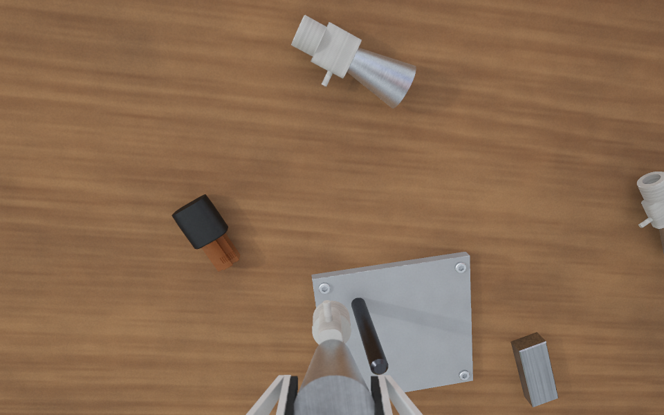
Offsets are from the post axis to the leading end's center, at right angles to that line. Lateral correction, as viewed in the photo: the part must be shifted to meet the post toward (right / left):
Right
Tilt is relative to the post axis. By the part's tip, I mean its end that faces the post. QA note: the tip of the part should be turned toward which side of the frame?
Left
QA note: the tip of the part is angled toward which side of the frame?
Right
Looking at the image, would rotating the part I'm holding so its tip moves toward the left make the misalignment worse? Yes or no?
No
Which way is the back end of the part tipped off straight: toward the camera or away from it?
The back end is tipped toward the camera.
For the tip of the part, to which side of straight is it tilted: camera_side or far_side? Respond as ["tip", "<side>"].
["tip", "far_side"]
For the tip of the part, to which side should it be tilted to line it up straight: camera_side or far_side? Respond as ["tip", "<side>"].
["tip", "camera_side"]
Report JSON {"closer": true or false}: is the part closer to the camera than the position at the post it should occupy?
{"closer": true}
